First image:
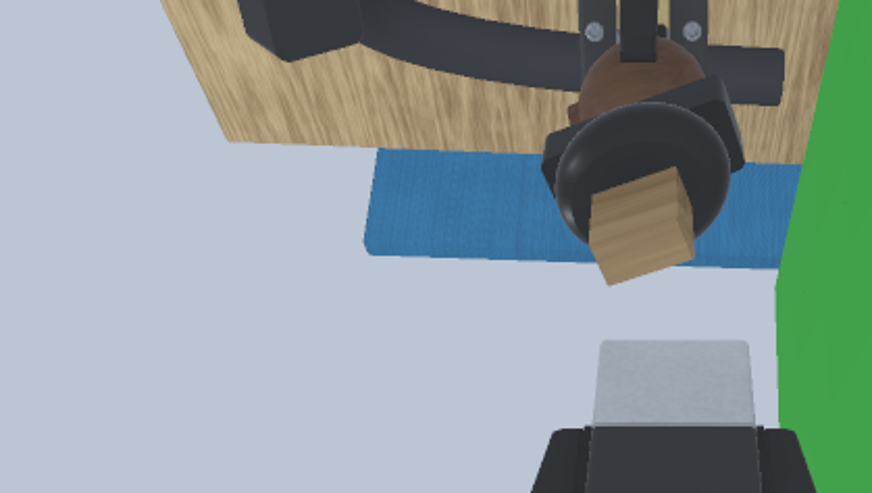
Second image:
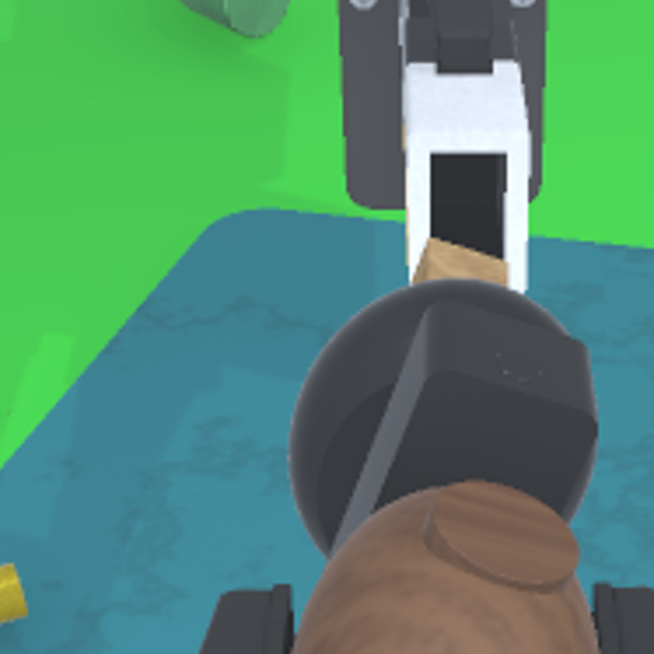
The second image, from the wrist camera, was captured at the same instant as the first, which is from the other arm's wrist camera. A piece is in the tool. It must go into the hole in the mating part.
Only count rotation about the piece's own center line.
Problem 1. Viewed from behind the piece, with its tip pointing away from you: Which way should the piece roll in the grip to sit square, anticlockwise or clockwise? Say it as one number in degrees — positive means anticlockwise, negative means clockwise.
+19.8
